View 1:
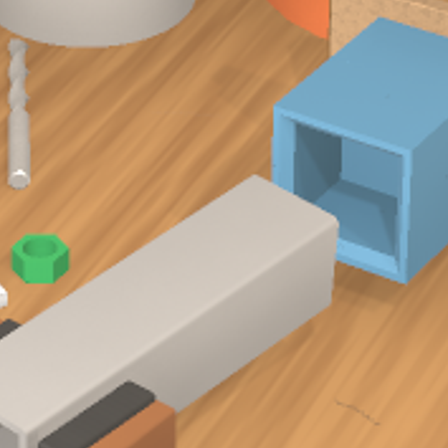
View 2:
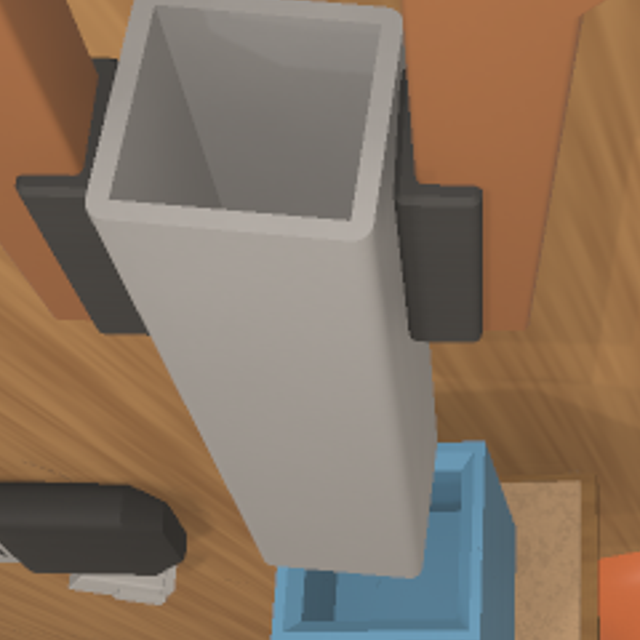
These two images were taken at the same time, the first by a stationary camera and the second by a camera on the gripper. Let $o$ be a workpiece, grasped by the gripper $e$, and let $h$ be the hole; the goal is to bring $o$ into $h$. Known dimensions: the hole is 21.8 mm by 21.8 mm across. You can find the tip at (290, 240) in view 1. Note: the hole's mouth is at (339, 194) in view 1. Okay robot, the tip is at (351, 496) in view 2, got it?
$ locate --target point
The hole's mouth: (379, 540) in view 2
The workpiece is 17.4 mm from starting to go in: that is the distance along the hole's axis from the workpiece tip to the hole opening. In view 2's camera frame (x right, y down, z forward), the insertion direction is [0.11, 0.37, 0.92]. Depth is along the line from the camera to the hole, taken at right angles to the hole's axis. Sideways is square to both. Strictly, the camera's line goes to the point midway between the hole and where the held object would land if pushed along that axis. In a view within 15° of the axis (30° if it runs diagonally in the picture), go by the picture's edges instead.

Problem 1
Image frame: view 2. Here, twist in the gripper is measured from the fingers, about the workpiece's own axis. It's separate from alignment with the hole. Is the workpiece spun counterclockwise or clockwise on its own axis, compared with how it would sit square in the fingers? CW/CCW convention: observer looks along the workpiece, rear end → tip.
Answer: clockwise
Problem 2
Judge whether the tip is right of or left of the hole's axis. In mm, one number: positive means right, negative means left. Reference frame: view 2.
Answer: 0.0
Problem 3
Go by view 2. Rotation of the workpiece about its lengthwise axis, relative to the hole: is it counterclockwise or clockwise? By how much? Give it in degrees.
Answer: clockwise, 4.2°
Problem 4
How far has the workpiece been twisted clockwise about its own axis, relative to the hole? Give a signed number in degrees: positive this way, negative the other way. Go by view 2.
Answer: 4.2
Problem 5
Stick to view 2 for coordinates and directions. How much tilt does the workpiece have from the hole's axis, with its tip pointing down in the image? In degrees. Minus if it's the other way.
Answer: 0.3
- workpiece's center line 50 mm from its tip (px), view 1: (106, 365)
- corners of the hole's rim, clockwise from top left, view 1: (289, 127), (393, 161), (389, 262), (287, 226)
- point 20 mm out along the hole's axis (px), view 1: (283, 245)
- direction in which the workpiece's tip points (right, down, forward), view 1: [0.68, -0.38, 0.63]
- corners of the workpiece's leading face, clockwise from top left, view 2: (285, 417), (438, 431), (421, 579), (261, 564)
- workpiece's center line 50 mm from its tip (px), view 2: (303, 313)
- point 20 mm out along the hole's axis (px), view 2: (347, 492)
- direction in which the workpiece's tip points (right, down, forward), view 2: [-0.02, 0.38, 0.93]
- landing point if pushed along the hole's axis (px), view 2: (379, 538)
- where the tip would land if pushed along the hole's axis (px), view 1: (339, 196)
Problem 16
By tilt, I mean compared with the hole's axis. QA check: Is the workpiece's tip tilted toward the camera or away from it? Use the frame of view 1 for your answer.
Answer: The tip is tilted 5.0° toward the camera.
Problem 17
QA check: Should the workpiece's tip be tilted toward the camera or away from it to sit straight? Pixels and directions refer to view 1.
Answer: The tip should be tilted 5.0° away from the camera.
